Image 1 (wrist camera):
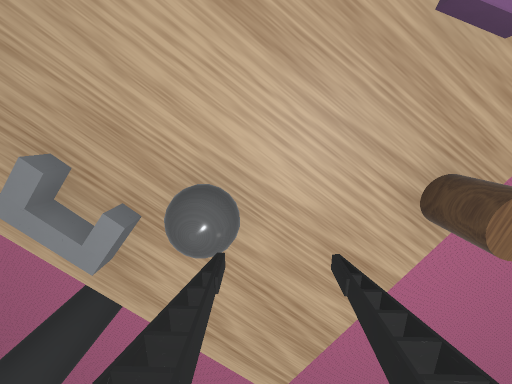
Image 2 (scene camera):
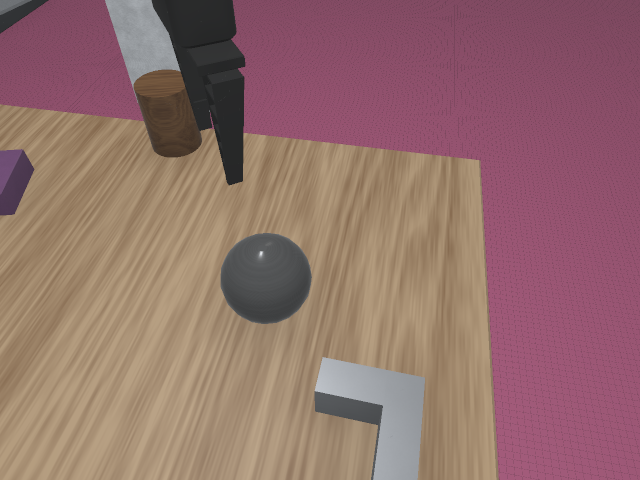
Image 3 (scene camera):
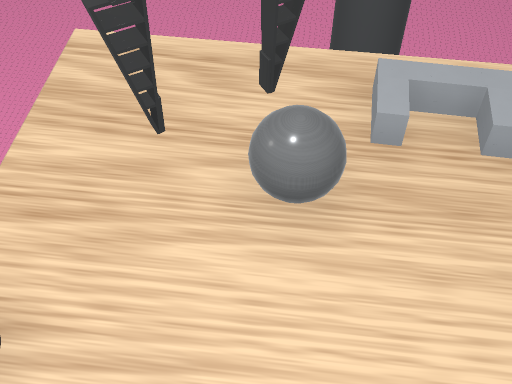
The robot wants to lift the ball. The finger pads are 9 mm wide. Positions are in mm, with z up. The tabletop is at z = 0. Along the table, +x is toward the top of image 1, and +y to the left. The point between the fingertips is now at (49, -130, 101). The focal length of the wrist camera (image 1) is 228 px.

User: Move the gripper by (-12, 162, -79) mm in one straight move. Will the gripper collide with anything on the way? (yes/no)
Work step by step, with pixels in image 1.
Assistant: Path of the gripper's tip: (278, 260) to (97, 223)
Height above the table: 101 mm to 22 mm
After 90 mm, a finger hits the ball at (206, 237).
Answer: yes
